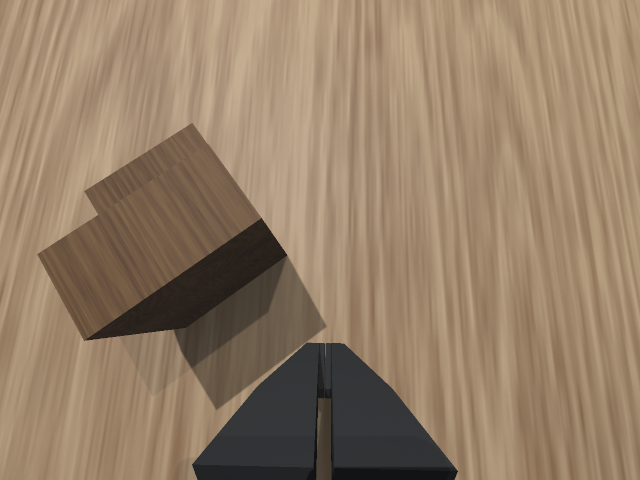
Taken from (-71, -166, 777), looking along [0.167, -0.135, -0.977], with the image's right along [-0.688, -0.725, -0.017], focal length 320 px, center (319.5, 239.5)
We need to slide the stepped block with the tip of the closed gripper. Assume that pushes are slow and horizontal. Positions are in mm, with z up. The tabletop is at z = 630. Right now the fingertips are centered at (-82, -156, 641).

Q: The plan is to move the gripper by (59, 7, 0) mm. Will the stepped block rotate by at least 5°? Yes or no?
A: No
